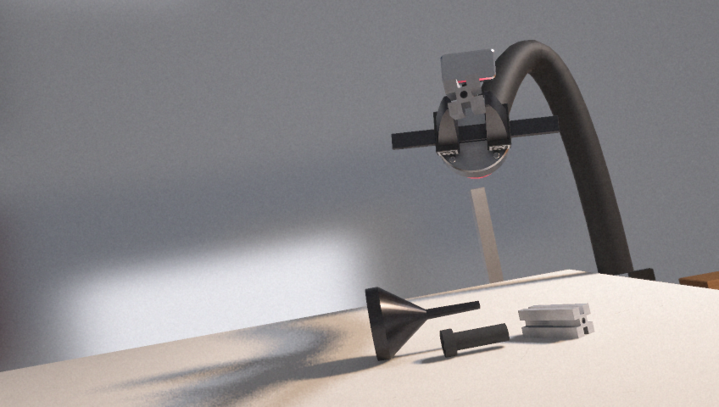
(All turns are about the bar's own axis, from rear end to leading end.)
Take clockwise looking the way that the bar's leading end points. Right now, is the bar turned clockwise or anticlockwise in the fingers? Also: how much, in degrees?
6.8 degrees clockwise
